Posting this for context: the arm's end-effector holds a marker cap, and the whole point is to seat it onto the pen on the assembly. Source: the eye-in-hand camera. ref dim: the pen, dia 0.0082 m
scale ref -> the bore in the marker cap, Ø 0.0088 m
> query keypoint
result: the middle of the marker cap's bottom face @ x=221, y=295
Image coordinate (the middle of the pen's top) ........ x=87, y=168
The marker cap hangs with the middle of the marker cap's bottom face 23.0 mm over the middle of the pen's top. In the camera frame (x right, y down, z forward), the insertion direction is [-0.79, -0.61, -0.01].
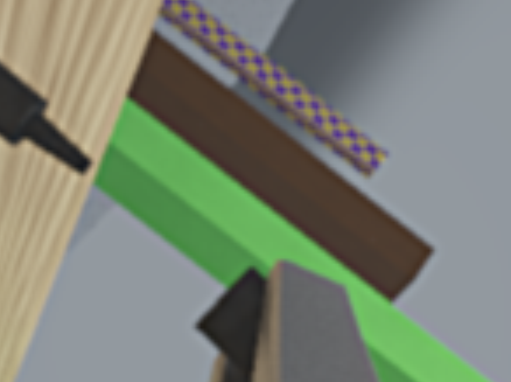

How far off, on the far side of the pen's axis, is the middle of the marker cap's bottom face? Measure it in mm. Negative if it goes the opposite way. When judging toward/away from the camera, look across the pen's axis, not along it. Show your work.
Leading end at x=221, y=295, pen at x=87, y=168
Gap along the axis ≈ 23.0 mm
Pushed straight on, it lands at x=84, y=187
Its miss has a component of 9.2 px farther from the camera
Scale that way ≈ 1.59 px/mm
Offset = 9.2 / 1.59 = 5.8 mm
Final answer: 5.8
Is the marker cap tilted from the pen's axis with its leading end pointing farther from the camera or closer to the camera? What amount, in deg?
3 degrees closer
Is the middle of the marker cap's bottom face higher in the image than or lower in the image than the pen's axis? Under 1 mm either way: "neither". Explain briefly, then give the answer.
Leading end at x=221, y=295, pen at x=87, y=168
Gap along the axis ≈ 23.0 mm
Pushed straight on, it lands at x=84, y=187
Its miss has a component of 17.5 px down in the image
Scale that way ≈ 7.75 px/mm
Offset = 17.5 / 7.75 = 2.3 mm
Final answer: Lower
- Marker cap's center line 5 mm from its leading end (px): x=249, y=321
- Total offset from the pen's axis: 6.2 mm
